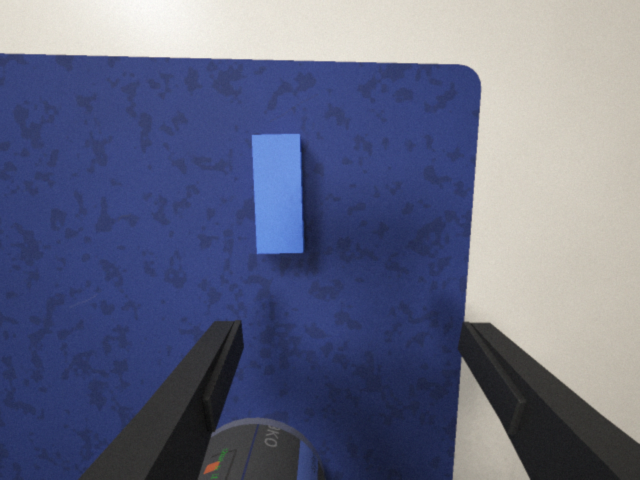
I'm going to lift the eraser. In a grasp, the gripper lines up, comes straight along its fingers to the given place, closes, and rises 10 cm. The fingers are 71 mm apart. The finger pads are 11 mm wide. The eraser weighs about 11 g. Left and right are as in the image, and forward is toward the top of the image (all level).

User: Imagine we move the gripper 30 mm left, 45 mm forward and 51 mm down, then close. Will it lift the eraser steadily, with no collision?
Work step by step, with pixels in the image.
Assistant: Open fingertips: [205, 198] and [354, 199]
Their height above the table: 6 mm
Way in: clear.
The fingers overlap it by 7 mm from their tips.
Width at the pads: 21 mm
Once gripped, the pads press on it head-on.
Weight: about 11 g
Center of mass: [279, 195]
The pads can hold that.
Answer: Yes.
